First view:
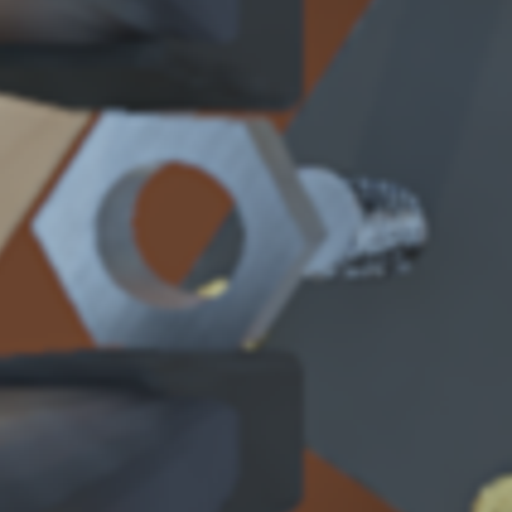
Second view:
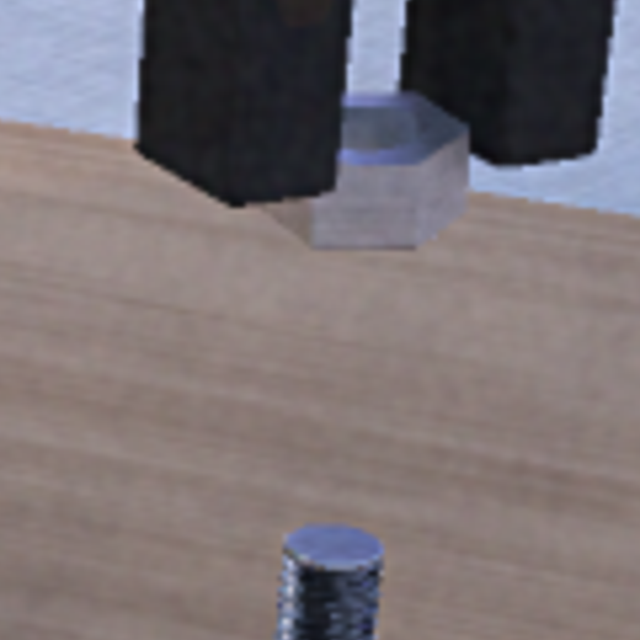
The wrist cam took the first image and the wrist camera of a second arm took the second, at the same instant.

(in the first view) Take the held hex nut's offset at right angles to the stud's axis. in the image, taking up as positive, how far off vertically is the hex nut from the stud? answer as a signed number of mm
-1.1 mm
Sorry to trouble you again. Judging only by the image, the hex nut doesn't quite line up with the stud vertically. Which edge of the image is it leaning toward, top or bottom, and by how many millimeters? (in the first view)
Bottom, 1.1 mm
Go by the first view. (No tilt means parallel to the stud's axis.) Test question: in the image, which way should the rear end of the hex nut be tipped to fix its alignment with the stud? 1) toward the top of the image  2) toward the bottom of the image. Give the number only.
1
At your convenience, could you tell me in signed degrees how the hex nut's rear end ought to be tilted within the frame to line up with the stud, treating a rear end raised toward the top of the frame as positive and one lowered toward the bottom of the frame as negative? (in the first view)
+6.3°
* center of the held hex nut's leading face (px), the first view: (203, 224)
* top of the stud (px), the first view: (306, 222)
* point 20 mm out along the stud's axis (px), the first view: (220, 211)
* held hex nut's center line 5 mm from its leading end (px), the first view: (178, 231)
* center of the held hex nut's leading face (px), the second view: (364, 214)
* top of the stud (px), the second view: (334, 543)
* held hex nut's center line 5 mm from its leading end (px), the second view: (365, 151)
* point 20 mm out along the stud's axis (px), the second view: (357, 301)
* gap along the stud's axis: 27.4 mm
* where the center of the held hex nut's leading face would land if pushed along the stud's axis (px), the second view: (331, 552)
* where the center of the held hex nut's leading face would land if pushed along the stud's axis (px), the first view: (323, 237)
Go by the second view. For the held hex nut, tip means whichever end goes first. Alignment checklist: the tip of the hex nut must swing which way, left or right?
left
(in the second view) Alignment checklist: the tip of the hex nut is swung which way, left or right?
right
